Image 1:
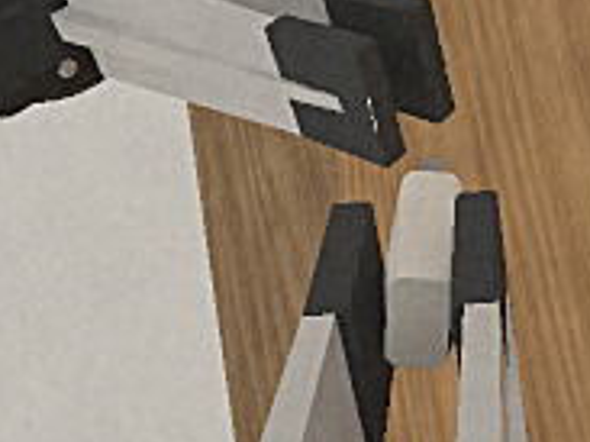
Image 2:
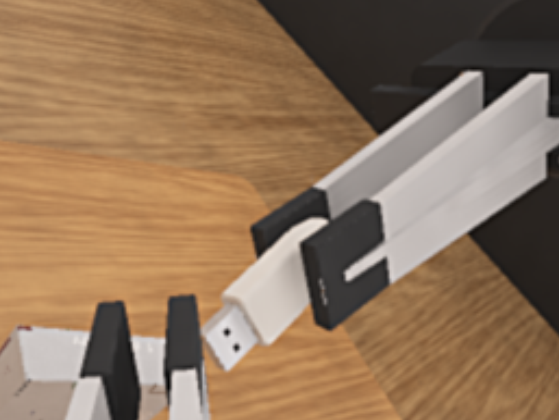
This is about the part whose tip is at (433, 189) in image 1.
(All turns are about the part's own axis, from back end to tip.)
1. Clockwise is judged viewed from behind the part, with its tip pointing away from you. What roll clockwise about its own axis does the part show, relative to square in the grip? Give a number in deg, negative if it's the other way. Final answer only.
11.0
